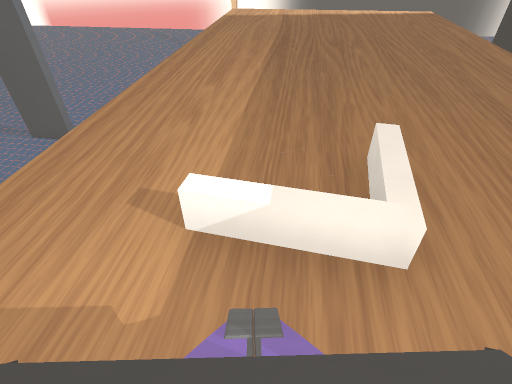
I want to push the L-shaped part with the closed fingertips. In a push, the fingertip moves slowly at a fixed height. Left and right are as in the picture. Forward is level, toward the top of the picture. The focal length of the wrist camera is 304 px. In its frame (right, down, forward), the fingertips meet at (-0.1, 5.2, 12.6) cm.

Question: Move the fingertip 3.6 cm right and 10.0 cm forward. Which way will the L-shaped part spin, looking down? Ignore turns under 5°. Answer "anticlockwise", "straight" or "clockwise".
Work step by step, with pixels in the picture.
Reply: The push goes from (253, 316) to (308, 175).
In the picture, it goes mostly up.
The center of mass is at (337, 198).
The push's line passes left of the center of mass.
Pushing up, left of the center of mass, turns it clockwise.
Answer: clockwise

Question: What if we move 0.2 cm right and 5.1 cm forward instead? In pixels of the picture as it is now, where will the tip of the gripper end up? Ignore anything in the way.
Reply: (257, 228)

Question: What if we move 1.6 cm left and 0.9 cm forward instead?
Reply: (217, 298)

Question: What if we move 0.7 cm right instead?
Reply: (271, 316)
